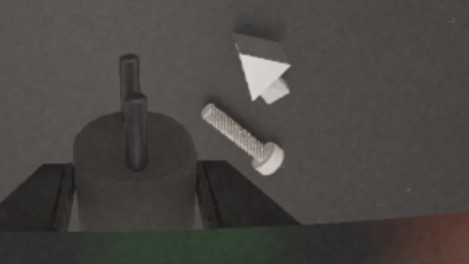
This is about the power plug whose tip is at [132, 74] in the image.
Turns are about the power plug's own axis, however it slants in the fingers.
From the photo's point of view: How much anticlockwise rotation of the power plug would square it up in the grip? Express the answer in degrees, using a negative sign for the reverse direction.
-3
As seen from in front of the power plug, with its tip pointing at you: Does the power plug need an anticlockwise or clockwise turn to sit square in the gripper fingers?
clockwise
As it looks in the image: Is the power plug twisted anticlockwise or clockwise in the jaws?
anticlockwise
